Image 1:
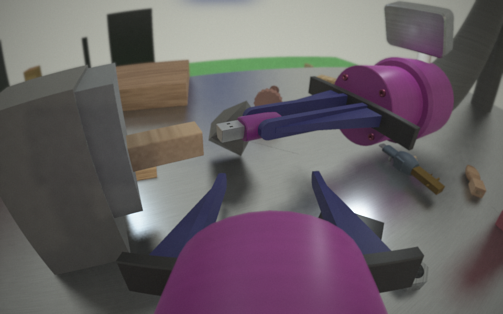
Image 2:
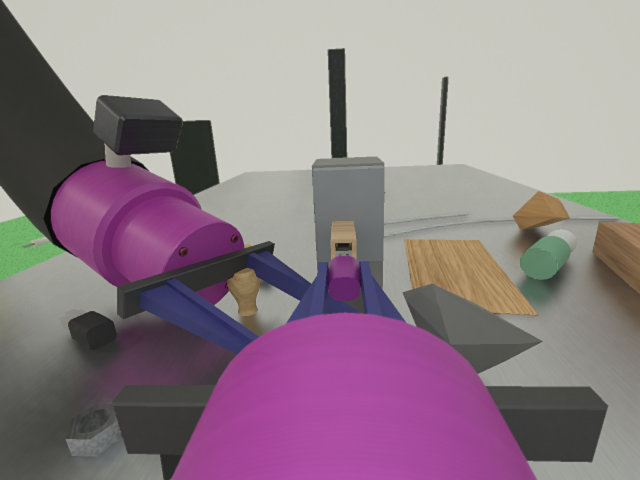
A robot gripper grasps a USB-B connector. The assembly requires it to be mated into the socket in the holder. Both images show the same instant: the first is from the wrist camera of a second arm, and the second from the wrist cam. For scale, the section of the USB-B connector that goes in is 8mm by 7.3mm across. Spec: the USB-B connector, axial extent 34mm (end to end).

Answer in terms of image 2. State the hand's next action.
It's lined up and straight, so guide it straight in.
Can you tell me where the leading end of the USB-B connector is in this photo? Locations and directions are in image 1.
(219, 133)
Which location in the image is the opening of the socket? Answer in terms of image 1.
(198, 138)
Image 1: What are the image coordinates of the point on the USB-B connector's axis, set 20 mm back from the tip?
(255, 126)
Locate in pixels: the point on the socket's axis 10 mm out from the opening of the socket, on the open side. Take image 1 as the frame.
(218, 134)
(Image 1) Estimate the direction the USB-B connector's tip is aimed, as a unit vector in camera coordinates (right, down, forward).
[-0.89, 0.22, -0.40]
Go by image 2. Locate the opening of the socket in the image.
(343, 250)
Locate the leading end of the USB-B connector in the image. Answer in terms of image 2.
(343, 257)
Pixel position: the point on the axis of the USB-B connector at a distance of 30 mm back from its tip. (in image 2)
(344, 284)
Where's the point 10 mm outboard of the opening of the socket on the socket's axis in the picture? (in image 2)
(343, 257)
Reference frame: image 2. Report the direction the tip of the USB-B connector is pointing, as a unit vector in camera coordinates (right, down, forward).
[0.06, -0.32, 0.94]
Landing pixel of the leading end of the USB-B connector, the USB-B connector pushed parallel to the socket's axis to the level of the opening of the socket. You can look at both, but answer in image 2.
(343, 250)
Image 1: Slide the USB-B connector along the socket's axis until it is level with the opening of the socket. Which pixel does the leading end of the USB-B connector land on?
(198, 138)
